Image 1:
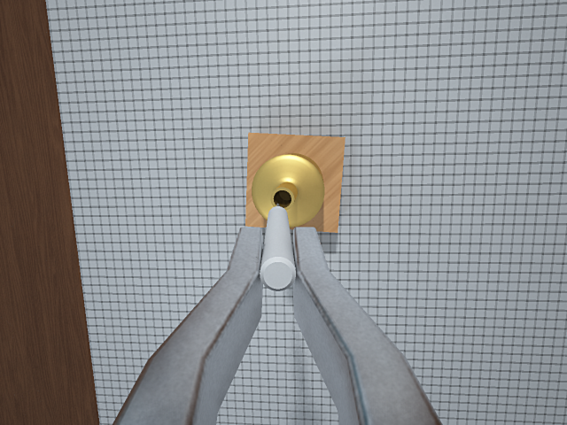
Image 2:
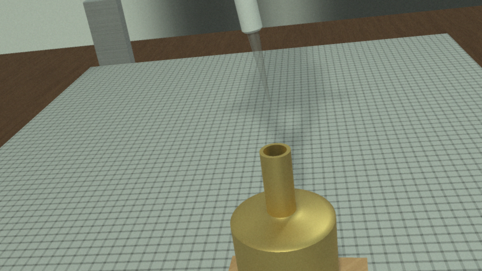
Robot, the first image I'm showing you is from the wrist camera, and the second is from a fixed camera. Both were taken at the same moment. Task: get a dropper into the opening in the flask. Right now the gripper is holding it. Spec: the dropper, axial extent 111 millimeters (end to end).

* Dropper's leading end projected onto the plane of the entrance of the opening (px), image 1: (282, 197)
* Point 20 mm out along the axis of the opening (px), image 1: (278, 204)
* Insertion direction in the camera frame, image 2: [0.13, 0.89, 0.44]
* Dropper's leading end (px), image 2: (269, 101)
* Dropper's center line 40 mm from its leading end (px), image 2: (248, 14)
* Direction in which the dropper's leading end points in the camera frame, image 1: [-0.02, -0.18, 0.98]
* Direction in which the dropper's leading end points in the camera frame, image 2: [0.24, 0.88, 0.42]
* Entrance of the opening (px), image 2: (274, 150)

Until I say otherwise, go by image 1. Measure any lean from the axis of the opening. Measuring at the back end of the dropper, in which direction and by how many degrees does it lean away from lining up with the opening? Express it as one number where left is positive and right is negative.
-6.5°

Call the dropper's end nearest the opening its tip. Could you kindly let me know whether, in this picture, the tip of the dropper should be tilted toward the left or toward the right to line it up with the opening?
The tip should be tilted toward the right.
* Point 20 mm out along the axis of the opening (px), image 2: (270, 112)
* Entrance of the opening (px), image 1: (282, 199)
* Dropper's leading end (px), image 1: (277, 204)

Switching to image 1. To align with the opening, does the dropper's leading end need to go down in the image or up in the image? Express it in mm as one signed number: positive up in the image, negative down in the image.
-0.8
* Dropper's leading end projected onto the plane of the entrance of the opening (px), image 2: (274, 151)
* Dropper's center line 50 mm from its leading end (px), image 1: (277, 223)
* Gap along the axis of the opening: 25.9 mm
